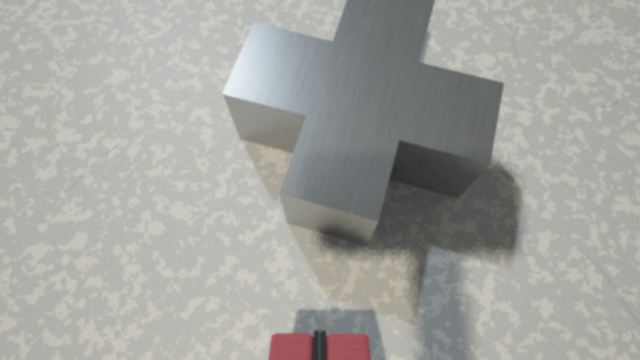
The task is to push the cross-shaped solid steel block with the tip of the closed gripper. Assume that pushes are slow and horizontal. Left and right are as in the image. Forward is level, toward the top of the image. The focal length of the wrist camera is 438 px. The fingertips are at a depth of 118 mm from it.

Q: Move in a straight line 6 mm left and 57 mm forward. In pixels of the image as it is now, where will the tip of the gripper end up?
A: [299, 158]

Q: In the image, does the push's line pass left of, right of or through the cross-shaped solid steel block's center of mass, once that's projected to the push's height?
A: Left of it

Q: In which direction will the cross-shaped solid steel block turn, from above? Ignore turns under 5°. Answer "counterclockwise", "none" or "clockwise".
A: clockwise

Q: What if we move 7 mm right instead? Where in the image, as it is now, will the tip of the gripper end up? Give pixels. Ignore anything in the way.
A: [344, 351]
